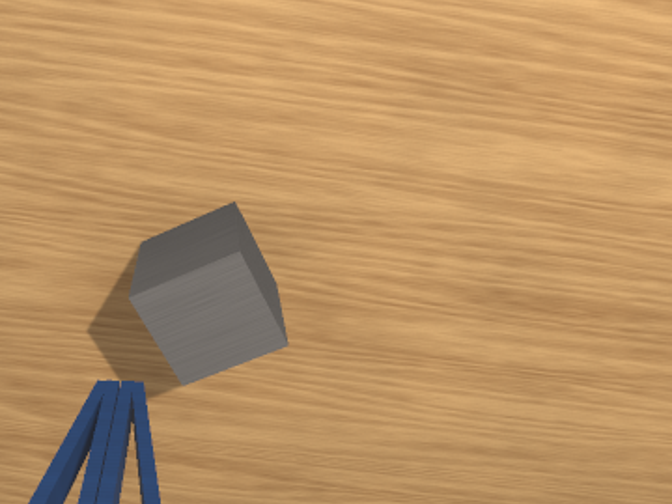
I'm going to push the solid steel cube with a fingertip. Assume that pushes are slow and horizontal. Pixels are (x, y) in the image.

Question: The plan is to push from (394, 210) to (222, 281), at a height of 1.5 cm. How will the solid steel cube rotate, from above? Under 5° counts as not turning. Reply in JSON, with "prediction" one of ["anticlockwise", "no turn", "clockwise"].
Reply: {"prediction": "no turn"}
